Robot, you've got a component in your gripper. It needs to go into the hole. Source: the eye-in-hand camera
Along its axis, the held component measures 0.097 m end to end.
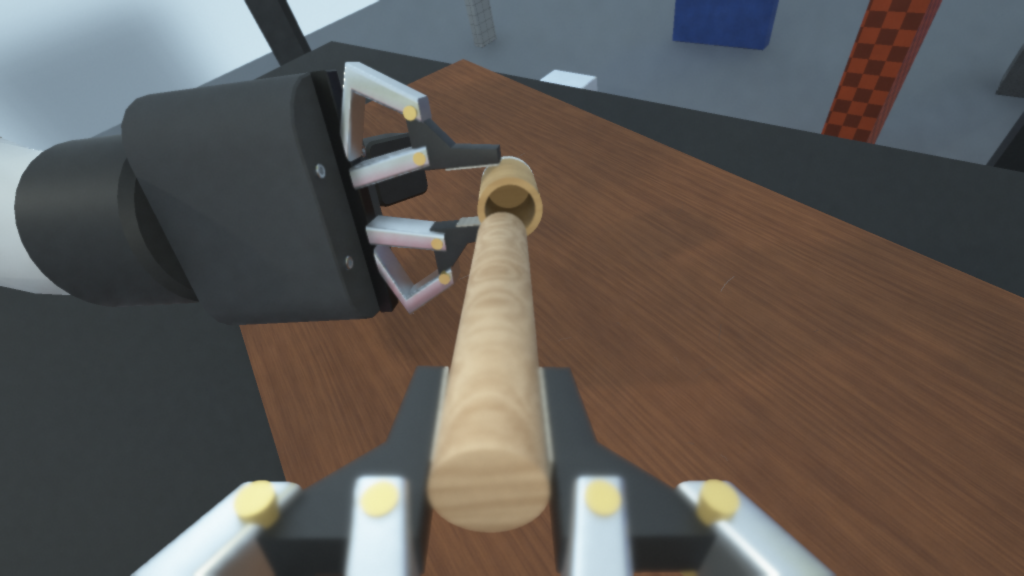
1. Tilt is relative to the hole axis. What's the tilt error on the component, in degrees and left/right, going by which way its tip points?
2° right

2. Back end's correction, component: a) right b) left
a

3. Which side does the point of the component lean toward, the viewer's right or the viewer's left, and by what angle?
The viewer's right, 2°

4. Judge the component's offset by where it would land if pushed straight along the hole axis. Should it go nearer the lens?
Yes

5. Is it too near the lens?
No

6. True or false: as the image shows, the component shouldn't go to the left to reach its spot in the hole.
True

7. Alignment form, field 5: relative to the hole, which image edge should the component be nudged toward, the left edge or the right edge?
Right edge
